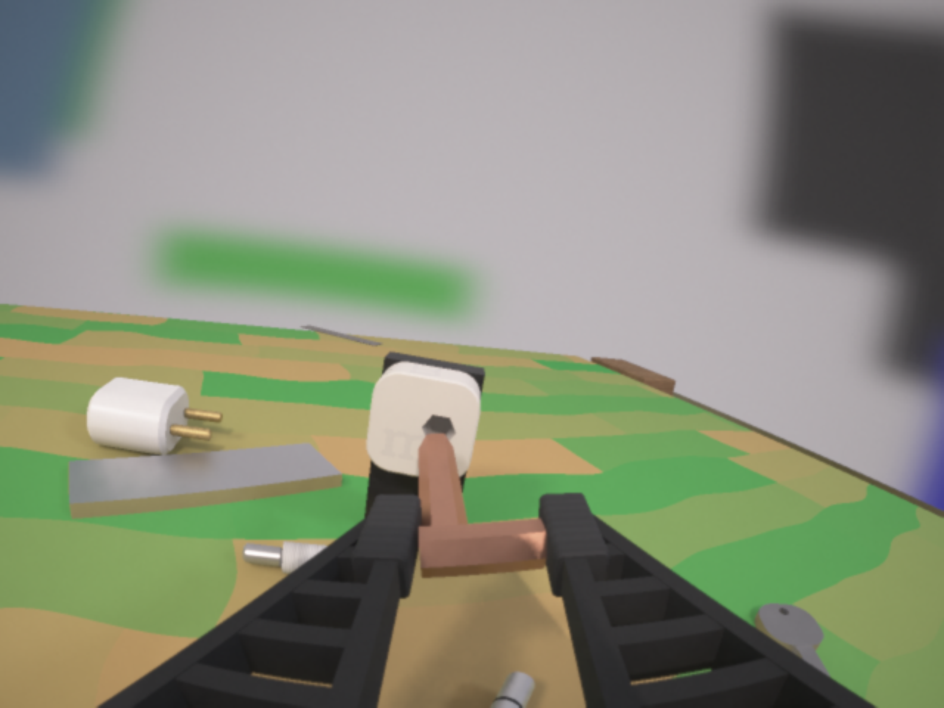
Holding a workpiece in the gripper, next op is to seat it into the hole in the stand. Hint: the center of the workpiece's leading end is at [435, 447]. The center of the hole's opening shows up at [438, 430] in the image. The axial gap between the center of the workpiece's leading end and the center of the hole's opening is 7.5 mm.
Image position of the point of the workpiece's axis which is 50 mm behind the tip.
[447, 561]
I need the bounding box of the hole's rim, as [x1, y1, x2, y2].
[422, 414, 455, 445]
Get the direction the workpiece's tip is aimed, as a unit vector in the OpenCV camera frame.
[-0.10, -0.20, 0.97]
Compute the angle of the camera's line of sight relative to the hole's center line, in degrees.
19.8 degrees
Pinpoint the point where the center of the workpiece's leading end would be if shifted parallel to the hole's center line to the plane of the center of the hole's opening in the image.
[438, 437]
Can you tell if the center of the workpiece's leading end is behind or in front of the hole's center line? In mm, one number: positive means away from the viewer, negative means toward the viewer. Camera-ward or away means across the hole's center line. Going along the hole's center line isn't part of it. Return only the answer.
1.9
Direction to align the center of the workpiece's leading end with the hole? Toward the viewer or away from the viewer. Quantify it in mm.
toward, 1.9 mm
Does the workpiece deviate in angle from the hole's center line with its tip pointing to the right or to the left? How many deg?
left, 6.7 degrees
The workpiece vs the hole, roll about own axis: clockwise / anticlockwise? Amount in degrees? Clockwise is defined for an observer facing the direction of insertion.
anticlockwise, 10.9 degrees
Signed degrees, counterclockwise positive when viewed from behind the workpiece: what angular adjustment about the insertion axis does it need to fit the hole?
-10.9
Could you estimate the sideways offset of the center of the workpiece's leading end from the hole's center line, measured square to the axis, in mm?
1.9 mm
